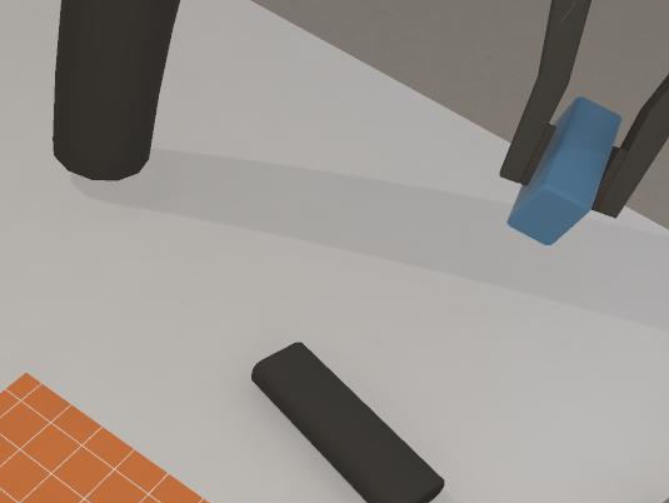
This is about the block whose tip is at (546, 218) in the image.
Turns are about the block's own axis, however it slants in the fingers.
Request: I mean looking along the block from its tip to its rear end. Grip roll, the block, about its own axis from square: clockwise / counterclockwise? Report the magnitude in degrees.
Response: clockwise, 10°
